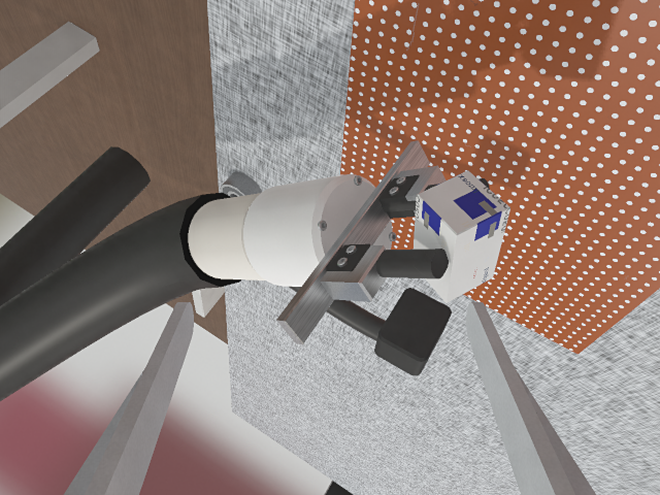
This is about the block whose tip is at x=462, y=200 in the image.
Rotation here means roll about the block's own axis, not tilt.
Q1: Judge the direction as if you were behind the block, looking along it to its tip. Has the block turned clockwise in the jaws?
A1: no
